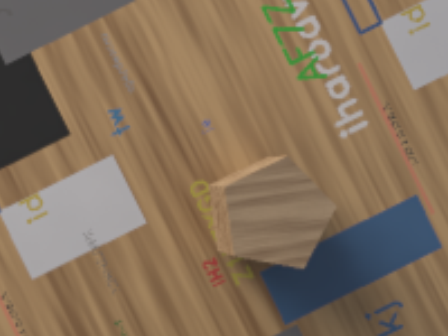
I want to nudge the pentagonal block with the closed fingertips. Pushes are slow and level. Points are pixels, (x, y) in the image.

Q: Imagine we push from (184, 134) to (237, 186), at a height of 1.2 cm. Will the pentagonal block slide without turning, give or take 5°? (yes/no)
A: yes
